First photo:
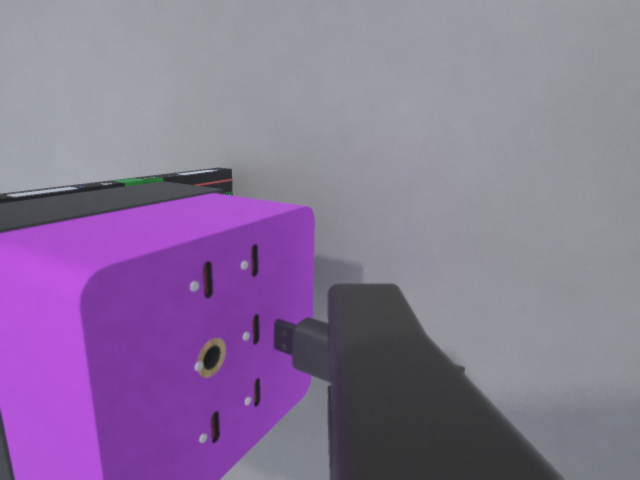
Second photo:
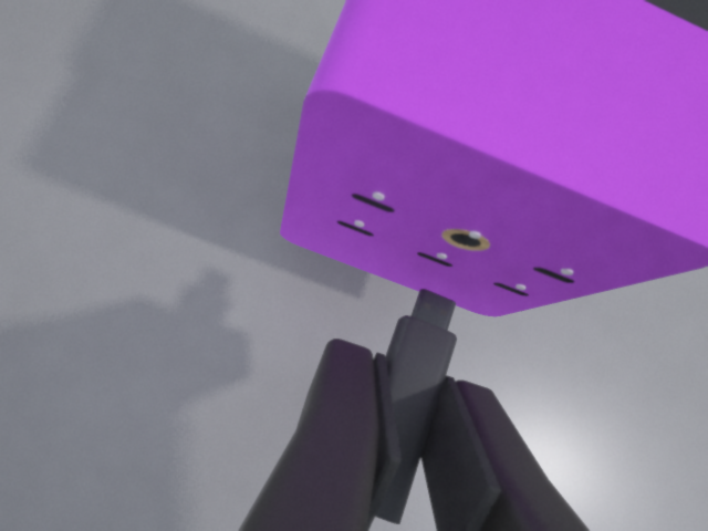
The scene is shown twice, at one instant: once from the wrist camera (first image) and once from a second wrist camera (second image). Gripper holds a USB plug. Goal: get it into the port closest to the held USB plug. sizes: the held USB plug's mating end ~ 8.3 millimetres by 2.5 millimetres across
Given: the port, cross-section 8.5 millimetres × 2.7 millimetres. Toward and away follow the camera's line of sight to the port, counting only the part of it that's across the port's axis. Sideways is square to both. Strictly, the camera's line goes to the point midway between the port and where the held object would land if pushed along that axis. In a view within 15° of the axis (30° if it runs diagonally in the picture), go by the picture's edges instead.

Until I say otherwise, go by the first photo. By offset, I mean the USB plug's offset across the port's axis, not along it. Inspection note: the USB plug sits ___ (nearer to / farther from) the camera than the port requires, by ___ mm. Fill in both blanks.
Nearer to, 3 mm
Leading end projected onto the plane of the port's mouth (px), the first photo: (249, 325)
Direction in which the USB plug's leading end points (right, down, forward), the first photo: [-0.86, -0.19, 0.46]
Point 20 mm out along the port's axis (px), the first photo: (323, 350)
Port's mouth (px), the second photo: (434, 259)
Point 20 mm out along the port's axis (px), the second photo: (409, 346)
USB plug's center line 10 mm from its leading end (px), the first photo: (311, 346)
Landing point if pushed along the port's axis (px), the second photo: (448, 260)
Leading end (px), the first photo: (276, 333)
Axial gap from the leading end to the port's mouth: 8 mm
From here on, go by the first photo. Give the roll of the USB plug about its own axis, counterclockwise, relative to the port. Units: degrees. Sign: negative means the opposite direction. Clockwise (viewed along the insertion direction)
1
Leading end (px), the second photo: (438, 295)
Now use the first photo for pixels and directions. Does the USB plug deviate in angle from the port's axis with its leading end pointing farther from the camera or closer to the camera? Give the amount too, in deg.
Closer, 1°
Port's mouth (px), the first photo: (256, 329)
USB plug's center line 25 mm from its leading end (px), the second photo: (400, 411)
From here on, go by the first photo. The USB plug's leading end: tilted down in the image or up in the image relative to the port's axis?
Up
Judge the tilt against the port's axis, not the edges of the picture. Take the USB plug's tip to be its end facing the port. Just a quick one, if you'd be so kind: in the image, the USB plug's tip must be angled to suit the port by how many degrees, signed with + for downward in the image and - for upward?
+2°
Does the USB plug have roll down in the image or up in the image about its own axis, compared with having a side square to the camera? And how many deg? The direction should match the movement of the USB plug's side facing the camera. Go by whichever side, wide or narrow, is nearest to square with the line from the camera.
Down, 35°
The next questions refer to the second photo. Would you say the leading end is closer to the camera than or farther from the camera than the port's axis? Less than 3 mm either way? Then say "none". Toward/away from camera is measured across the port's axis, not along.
none
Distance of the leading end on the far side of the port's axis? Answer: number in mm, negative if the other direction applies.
-2
